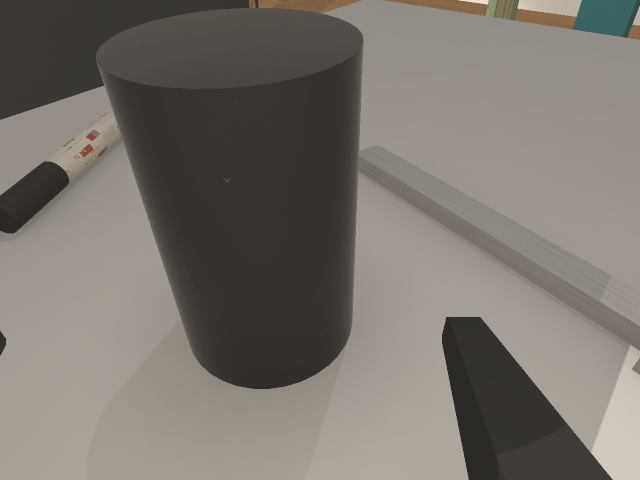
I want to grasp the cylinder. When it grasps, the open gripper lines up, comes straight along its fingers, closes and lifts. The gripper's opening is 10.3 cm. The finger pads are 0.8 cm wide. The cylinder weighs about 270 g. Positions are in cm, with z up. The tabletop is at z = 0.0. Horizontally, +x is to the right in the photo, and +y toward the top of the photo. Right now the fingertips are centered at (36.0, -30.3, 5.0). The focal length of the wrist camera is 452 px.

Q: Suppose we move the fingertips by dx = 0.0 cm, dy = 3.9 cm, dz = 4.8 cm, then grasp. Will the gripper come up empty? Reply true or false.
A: false

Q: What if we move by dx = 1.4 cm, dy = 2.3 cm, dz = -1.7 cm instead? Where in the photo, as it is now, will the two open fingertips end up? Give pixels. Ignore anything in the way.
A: (115, 303) and (466, 300)
